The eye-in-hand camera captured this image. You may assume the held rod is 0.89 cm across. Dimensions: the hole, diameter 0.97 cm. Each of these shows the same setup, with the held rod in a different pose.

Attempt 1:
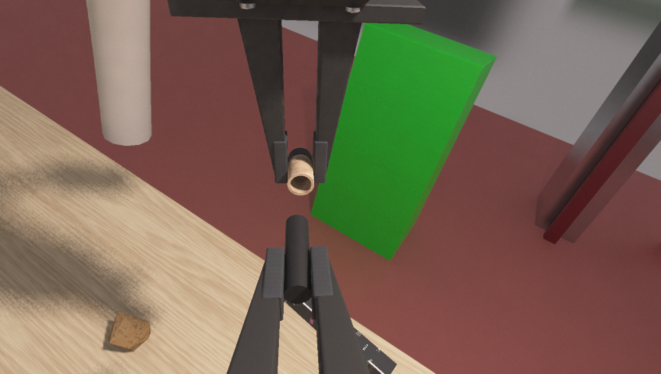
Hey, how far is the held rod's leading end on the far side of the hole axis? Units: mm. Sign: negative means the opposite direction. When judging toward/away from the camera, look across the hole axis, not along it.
0

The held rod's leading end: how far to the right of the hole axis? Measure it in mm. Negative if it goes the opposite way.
-2

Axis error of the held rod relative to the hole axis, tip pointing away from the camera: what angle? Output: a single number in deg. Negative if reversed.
0.0
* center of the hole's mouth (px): (300, 184)

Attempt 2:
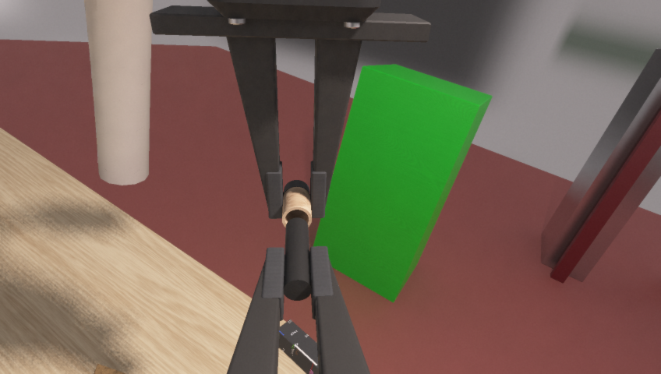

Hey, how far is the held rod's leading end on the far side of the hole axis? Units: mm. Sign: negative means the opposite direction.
0

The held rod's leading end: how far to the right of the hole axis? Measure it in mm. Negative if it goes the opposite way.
0

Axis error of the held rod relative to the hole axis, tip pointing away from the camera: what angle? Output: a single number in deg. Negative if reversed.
0.0
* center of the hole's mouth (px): (296, 219)

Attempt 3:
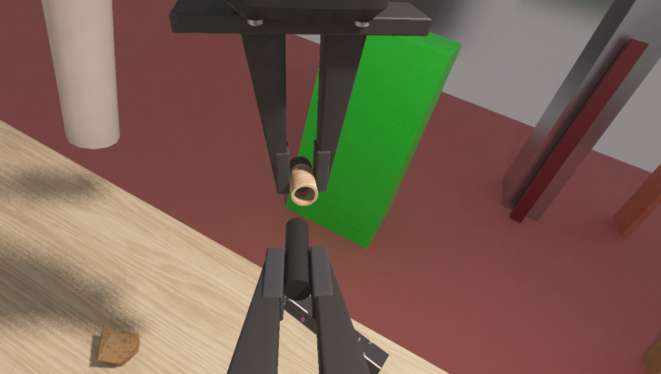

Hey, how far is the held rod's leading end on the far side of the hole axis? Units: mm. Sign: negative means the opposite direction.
-3

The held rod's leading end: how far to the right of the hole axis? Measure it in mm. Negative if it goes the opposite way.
-5

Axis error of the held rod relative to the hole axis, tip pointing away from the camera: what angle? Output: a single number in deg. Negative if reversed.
8.4
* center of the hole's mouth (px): (304, 195)

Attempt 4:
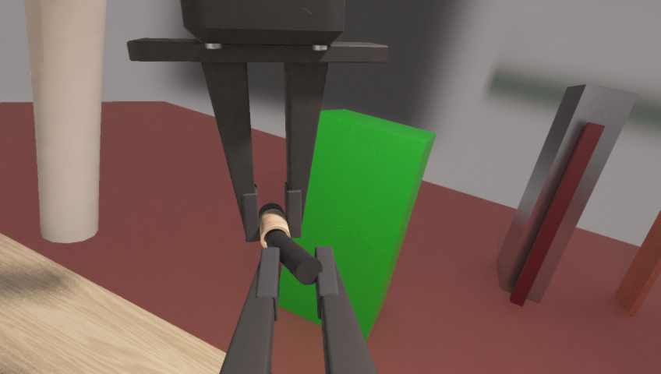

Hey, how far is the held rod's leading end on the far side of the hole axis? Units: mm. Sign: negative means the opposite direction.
-2

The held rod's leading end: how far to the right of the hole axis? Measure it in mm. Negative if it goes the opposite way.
0

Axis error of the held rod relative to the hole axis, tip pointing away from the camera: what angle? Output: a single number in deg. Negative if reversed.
10.6
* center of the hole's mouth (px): (275, 239)

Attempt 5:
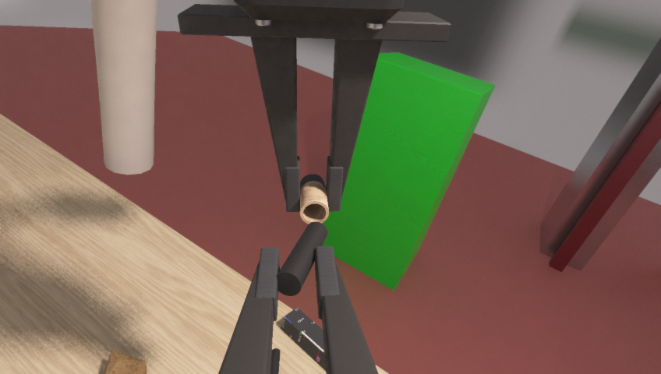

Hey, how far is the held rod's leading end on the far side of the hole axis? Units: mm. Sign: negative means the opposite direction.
1

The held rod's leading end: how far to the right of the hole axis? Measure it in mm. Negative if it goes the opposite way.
0

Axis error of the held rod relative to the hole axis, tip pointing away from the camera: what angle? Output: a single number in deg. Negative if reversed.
9.4
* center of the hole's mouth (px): (314, 213)

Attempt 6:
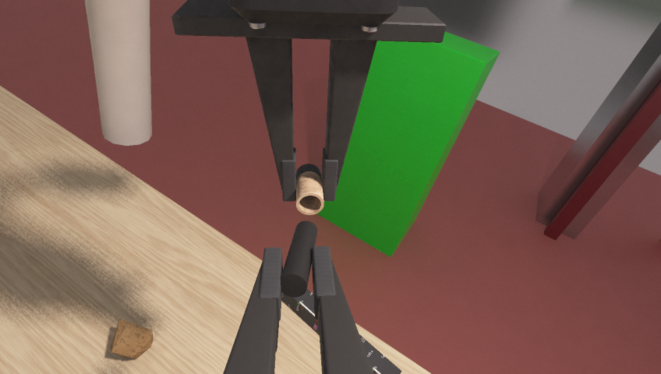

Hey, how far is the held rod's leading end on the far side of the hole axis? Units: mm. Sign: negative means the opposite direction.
0

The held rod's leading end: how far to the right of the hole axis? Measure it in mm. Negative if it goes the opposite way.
-2

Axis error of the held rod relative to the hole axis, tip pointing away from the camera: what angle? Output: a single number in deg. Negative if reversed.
13.2
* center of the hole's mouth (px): (310, 204)

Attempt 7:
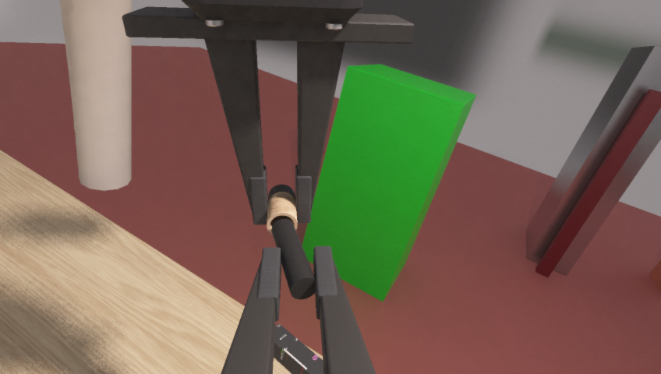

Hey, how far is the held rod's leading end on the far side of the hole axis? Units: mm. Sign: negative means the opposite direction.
0

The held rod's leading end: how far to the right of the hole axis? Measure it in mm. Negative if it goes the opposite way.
0

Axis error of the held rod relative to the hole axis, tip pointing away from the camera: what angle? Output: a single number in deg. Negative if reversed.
0.7
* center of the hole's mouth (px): (282, 225)

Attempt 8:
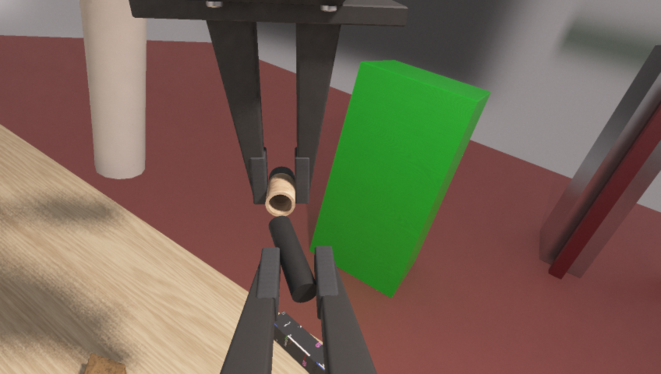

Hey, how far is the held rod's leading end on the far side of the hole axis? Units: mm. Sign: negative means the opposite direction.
2

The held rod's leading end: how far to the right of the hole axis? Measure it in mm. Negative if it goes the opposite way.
0

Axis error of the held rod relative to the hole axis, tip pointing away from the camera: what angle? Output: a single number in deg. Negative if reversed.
-4.9
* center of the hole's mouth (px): (280, 204)
